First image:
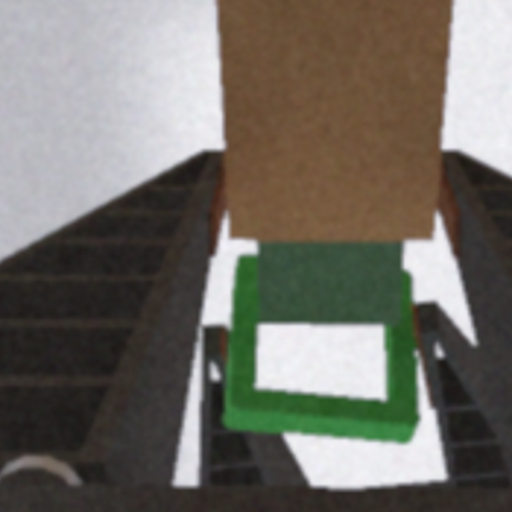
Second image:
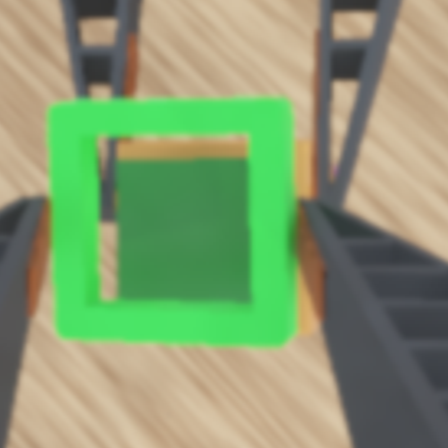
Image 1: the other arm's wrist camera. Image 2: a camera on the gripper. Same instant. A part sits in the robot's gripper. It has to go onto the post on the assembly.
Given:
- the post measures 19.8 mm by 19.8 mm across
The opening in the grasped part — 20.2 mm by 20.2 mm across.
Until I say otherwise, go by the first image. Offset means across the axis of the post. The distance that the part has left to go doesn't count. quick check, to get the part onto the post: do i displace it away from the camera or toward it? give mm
away from the camera, 2.3 mm

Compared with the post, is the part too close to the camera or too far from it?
Too close

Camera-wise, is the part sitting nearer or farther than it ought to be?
nearer

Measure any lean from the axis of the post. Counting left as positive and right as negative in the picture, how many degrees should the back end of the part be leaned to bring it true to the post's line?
-9°

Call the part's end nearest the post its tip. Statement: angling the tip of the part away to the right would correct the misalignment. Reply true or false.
false

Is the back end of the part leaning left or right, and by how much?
Left, 9°

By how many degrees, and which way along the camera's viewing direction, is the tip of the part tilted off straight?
8° toward the camera

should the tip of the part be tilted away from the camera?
yes

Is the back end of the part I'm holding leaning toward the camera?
No.
